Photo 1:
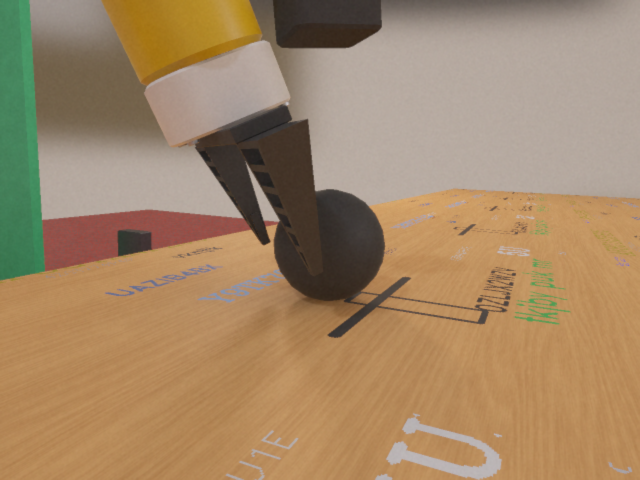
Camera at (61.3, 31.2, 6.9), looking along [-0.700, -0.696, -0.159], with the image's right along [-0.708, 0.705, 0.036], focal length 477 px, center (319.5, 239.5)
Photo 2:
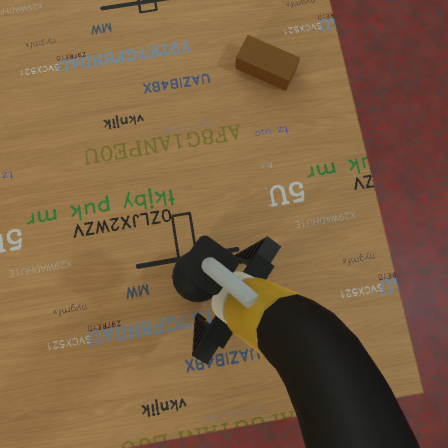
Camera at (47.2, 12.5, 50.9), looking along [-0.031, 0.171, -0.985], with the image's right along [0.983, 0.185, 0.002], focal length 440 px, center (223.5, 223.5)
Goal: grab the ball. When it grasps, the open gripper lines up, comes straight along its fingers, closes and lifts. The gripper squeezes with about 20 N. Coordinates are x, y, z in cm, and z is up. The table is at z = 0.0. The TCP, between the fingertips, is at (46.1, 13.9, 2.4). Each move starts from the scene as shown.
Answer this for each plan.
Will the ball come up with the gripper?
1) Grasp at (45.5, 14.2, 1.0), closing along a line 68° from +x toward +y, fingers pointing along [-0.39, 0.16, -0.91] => No
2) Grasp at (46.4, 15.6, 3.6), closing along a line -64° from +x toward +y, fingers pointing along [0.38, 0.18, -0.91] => No
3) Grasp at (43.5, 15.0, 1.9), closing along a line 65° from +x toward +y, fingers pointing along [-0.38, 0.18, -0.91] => Yes
